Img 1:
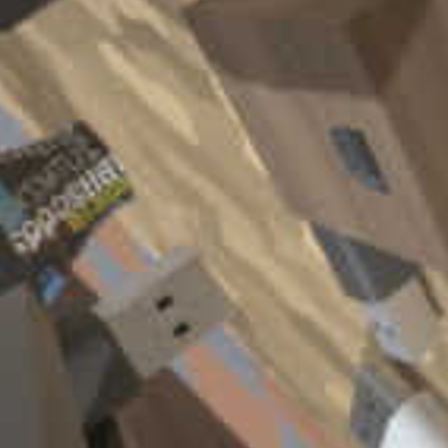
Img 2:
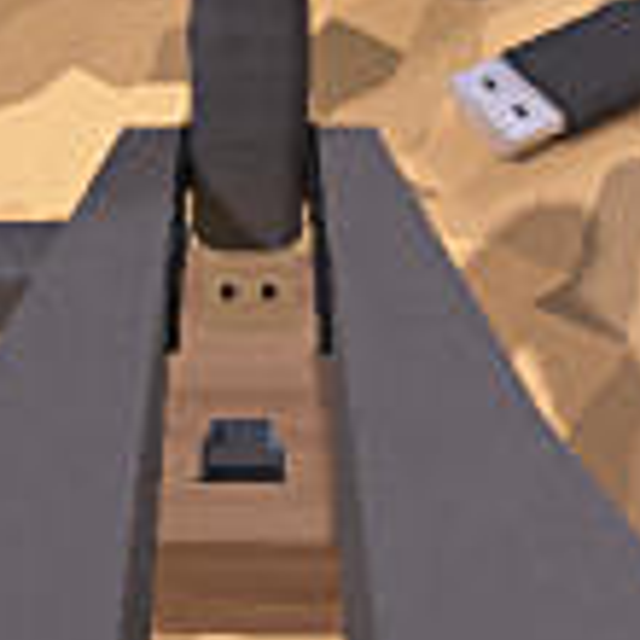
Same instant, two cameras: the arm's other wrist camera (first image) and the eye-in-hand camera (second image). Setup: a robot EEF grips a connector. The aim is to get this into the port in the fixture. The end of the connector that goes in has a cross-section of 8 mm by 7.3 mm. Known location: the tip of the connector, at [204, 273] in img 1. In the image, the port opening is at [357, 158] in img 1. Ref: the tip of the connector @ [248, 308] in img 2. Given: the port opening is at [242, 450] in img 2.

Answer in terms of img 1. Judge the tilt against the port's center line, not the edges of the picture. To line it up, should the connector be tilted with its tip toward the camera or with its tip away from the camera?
Tilt it 5.1° with its tip away from the camera.
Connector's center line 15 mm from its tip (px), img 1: [88, 358]
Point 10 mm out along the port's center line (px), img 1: [288, 210]
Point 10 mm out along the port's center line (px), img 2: [245, 387]
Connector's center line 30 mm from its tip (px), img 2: [249, 51]
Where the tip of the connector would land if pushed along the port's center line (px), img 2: [241, 450]
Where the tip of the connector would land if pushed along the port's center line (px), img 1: [357, 159]
